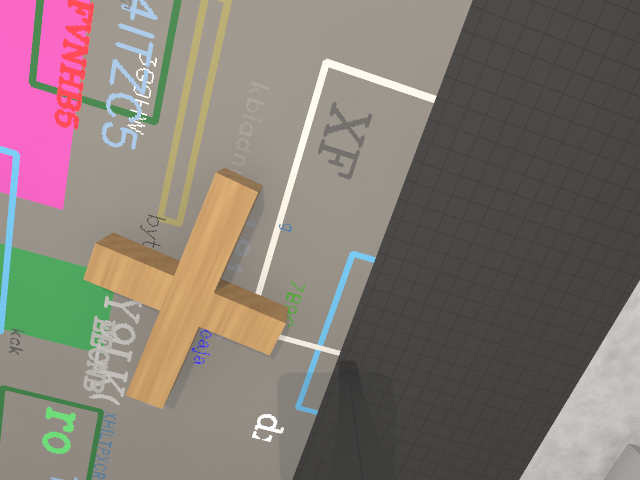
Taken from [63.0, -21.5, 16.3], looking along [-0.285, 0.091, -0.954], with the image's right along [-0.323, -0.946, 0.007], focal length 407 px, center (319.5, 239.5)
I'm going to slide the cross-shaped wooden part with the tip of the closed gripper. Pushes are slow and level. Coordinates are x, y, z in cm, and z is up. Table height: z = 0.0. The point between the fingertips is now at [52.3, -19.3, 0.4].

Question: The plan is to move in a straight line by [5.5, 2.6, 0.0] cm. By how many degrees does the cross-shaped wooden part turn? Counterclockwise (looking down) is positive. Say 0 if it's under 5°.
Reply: 22
